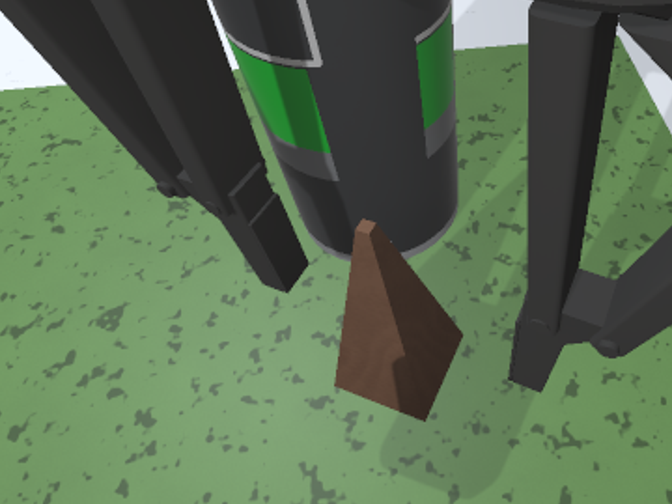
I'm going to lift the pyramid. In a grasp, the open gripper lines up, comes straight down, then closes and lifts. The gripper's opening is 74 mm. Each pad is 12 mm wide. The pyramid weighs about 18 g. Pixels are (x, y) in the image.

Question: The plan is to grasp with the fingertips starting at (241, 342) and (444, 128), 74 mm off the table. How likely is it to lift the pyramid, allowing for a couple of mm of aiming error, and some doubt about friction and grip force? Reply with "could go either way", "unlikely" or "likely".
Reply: could go either way
